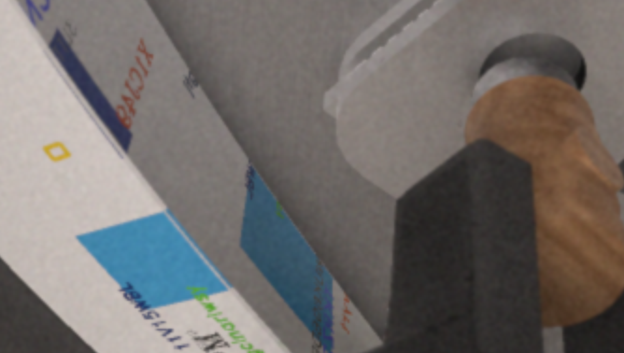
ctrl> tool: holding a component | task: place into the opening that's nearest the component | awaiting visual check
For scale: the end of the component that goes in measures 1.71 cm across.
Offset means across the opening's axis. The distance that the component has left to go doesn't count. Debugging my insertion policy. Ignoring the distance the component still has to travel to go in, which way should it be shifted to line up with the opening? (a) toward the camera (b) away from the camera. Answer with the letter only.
a
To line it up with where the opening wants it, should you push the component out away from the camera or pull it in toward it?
Pull in
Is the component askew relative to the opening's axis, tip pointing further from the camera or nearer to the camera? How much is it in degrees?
Further, 9.0°
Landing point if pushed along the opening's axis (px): (522, 88)
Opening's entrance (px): (533, 77)
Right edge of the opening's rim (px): (586, 66)
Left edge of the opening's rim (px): (479, 88)
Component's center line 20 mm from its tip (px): (538, 177)
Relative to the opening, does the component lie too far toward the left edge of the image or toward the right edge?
It lies too far toward the left edge.
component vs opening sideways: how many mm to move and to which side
2 mm, right
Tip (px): (524, 101)
